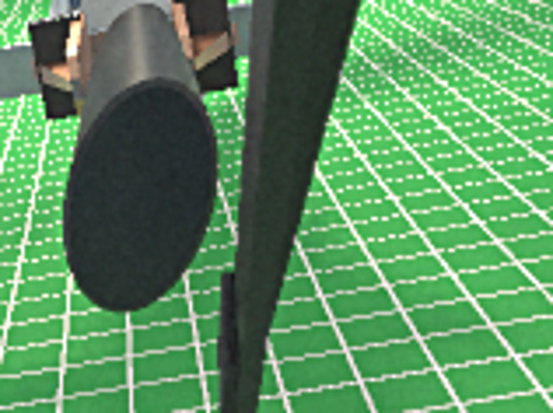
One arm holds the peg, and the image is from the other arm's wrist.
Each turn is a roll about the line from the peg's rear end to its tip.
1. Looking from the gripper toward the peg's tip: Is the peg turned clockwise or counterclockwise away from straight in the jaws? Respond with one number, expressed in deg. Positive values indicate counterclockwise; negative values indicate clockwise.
25

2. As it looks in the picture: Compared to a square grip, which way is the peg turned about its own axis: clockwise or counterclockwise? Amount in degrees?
Clockwise, 25°

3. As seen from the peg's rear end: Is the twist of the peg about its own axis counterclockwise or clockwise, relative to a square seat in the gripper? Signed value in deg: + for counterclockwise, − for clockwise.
25

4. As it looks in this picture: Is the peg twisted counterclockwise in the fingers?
No
